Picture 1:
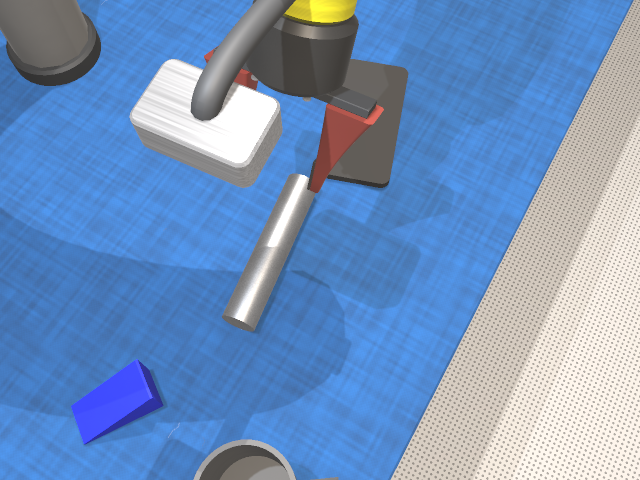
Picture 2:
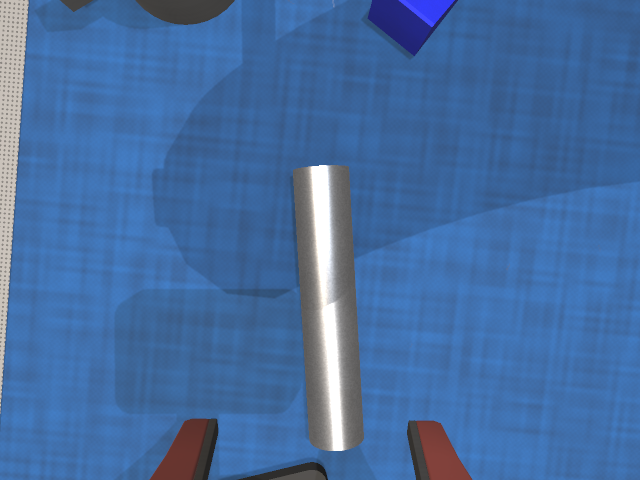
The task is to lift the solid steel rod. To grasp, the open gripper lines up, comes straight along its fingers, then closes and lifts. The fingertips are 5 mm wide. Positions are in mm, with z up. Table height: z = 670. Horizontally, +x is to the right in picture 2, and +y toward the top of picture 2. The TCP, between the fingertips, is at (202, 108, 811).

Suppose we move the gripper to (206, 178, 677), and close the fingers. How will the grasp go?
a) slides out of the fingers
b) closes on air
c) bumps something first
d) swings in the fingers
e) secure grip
d

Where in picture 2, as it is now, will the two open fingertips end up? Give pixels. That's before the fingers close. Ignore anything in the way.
(275, 187) and (366, 189)

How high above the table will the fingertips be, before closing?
7 mm
